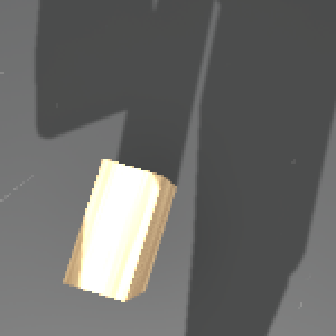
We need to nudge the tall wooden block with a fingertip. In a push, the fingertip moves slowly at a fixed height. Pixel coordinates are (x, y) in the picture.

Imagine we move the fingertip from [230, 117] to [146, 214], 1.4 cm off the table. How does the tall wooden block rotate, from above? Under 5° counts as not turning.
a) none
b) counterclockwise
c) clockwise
a
